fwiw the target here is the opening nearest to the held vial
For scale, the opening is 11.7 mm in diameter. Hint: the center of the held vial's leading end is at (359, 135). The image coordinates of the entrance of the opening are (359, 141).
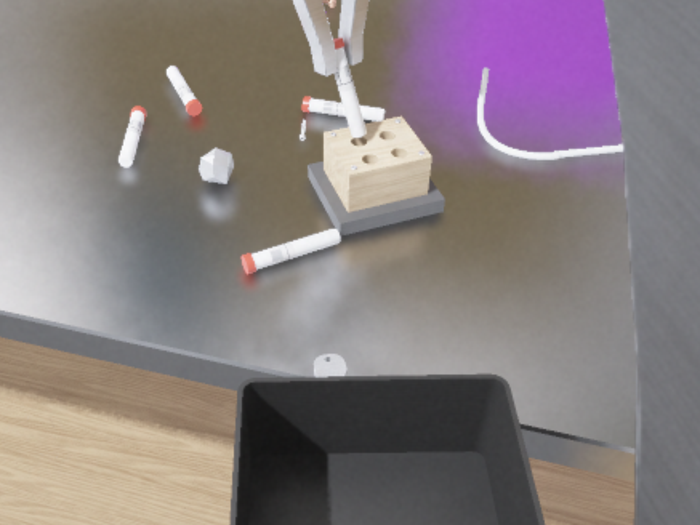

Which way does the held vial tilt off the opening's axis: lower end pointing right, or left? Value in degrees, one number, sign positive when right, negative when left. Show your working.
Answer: Lower end at (359, 135)
50 mm back along its center line: (340, 67)
If it were straight, that would be at (362, 74)
The difference has a component of 22.1 px left
At about 1.47 px/mm, that's 22.1 / 1.47 = 15.0 mm
Its tail end leans asin(15.0 / 50) = 17° that way, so its lower end points right
Final answer: 17

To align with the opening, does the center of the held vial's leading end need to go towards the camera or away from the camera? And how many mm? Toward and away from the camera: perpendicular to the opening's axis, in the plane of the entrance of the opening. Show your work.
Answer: Lower end at (359, 135), opening at (359, 141)
Gap along the axis ≈ 5.2 mm
Pushed straight in, it lands at (359, 141)
Its miss has a component of 0.0 px towards the camera
Scale that way ≈ 0.82 px/mm
Offset = 0.0 / 0.82 = 0.0 mm
Final answer: 0.0 mm

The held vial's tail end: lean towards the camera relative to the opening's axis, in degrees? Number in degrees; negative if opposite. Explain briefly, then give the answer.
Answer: If it were straight, the held vial would be seen about 54° from end-on
It's seen about 76° from end-on
Its tail end leans 76 - 54 = 22° away from the camera, so its lower end points towards the camera
Final answer: -22

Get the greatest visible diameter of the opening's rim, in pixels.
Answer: 16 px

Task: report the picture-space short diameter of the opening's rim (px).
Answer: 10 px

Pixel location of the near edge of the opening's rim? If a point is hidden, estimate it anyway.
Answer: (358, 146)

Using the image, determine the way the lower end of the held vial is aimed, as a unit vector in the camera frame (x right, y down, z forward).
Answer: [0.30, 0.90, 0.33]
